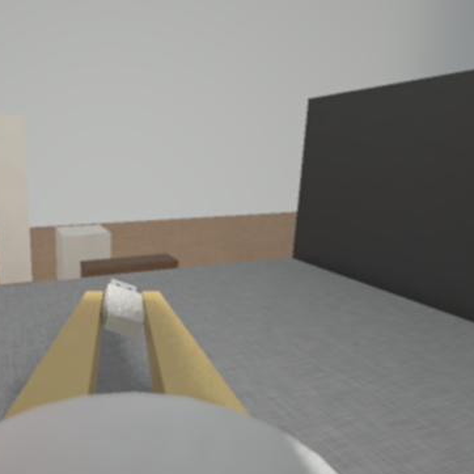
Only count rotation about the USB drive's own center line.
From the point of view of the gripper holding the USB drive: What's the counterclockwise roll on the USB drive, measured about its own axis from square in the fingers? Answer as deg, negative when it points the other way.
-18.9
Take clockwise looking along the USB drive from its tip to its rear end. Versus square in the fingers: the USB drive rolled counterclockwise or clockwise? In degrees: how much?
Counterclockwise, 18.9°
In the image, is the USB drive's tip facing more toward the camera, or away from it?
Away
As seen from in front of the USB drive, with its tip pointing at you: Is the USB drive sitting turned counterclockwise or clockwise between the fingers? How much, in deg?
Counterclockwise, 18.9°
